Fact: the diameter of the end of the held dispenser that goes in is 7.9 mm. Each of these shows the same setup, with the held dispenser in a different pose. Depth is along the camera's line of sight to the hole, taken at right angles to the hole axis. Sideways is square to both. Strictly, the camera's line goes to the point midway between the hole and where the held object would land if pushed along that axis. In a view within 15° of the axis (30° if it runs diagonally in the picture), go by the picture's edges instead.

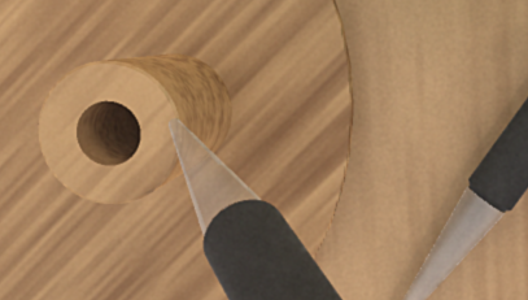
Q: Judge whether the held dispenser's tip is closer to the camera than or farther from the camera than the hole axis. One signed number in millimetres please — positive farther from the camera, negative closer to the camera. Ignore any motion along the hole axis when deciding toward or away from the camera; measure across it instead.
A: -8.9
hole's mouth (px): (108, 133)
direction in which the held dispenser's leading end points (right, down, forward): [-0.44, -0.42, 0.79]

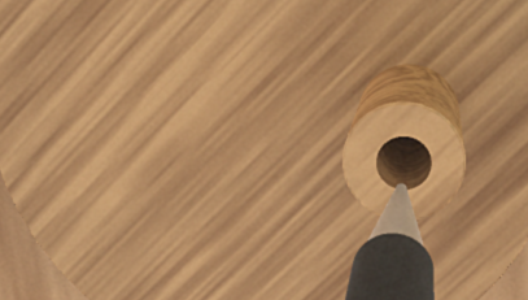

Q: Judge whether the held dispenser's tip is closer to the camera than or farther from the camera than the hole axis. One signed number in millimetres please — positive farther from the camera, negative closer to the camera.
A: 0.0

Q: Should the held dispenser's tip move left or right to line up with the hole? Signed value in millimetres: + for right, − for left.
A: 0.0
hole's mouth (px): (403, 163)
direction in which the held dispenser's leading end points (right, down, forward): [0.05, -0.26, 0.97]

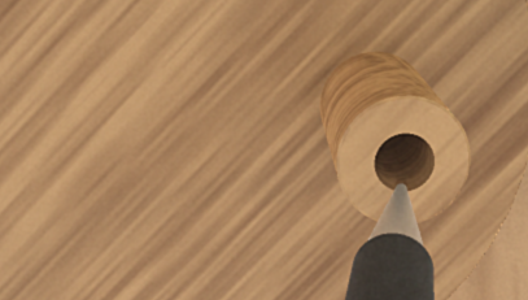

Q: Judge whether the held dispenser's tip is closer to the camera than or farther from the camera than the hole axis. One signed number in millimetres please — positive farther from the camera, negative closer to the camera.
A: 2.9

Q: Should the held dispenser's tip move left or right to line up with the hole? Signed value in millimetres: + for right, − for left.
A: 2.1
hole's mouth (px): (404, 162)
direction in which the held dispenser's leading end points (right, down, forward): [0.05, -0.26, 0.97]

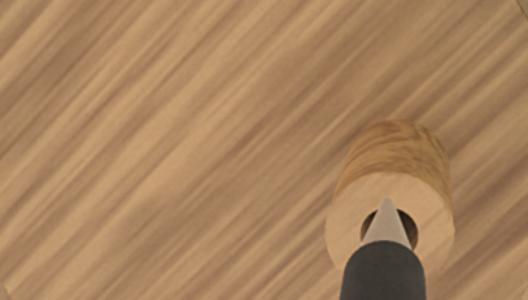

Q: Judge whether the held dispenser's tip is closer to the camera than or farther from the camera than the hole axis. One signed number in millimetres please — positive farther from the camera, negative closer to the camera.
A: -6.3

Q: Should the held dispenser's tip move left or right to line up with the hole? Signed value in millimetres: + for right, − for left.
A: 0.8
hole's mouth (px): (389, 235)
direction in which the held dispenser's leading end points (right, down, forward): [0.01, -0.22, 0.98]

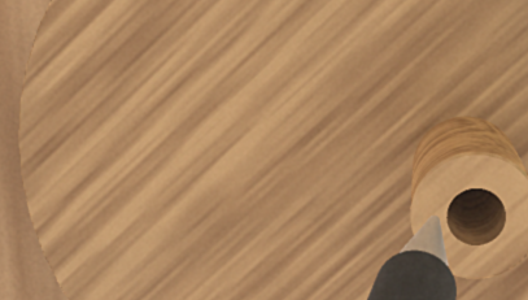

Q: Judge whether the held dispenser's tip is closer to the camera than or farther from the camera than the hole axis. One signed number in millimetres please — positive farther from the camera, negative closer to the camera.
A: -1.4

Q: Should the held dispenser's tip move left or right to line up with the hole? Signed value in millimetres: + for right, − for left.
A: 6.1
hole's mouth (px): (476, 216)
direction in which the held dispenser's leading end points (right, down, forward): [0.12, -0.17, 0.98]

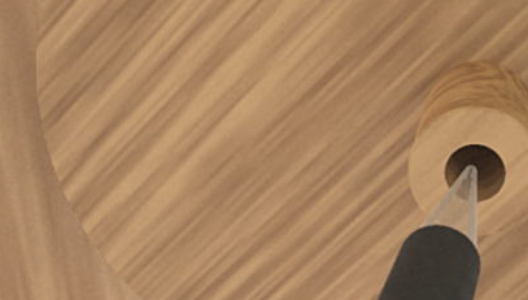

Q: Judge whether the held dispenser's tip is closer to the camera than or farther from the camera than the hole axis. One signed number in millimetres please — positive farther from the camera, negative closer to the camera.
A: -1.2

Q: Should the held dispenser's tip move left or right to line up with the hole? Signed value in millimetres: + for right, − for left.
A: 0.6
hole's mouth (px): (474, 173)
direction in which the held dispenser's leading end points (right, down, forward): [0.20, -0.31, 0.93]

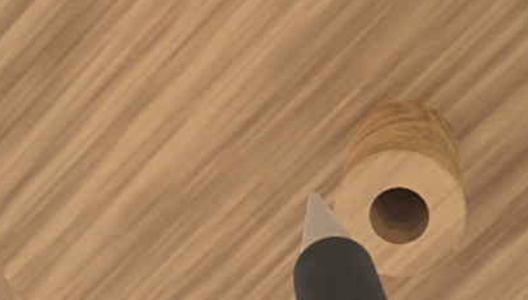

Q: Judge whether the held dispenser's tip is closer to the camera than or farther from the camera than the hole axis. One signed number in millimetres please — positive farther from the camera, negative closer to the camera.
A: -0.5

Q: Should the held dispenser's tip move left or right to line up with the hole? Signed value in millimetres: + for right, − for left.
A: 12.4
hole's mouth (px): (399, 216)
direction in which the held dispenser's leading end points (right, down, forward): [-0.15, -0.23, 0.96]

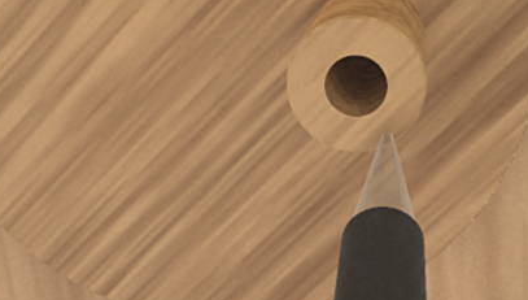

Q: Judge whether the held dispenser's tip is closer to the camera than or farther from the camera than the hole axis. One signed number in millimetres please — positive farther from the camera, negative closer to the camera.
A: 6.1

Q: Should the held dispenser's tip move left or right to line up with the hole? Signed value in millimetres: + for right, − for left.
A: -5.6
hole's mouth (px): (356, 86)
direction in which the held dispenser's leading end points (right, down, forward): [0.02, -0.40, 0.92]
